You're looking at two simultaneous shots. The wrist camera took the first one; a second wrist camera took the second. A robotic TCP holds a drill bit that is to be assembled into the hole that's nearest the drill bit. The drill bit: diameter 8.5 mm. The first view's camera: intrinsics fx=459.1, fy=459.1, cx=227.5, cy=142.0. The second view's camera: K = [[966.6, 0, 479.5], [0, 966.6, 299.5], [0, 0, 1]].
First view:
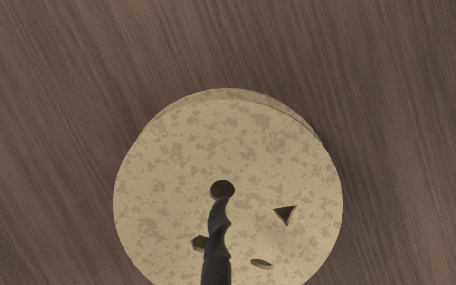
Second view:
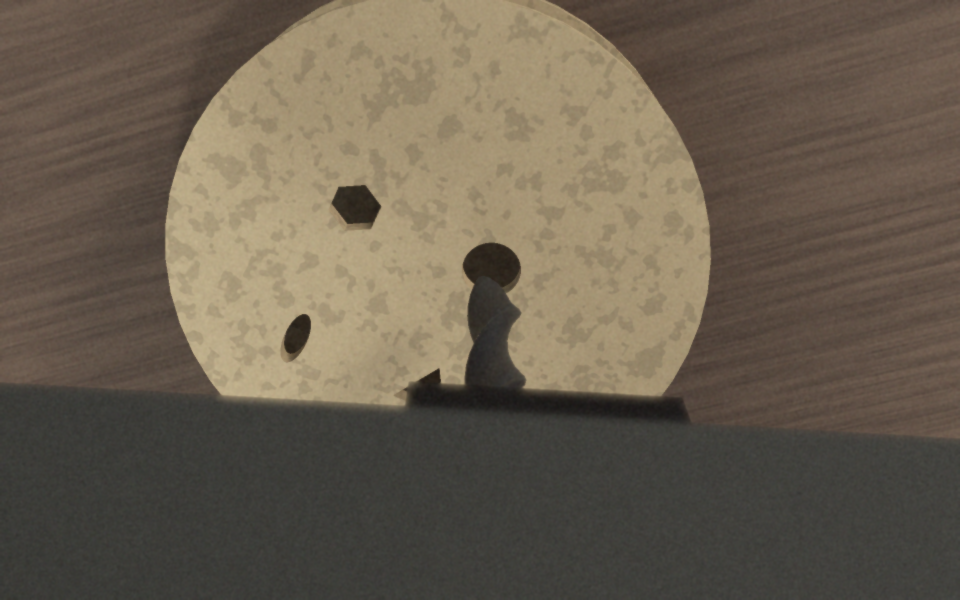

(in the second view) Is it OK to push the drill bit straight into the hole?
Yes. It's lined up and straight, so slide it straight in.
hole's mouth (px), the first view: (222, 191)
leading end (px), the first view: (220, 203)
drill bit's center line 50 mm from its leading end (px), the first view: (216, 280)
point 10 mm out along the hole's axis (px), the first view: (222, 202)
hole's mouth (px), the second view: (491, 270)
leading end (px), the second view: (494, 296)
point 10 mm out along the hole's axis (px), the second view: (491, 293)
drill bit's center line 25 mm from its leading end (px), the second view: (495, 370)
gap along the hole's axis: 12.0 mm
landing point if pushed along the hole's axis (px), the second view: (494, 267)
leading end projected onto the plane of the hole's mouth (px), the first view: (221, 190)
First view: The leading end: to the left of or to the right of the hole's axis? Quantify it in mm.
left, 0.5 mm
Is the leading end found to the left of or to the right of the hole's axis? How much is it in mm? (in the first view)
left, 0.5 mm
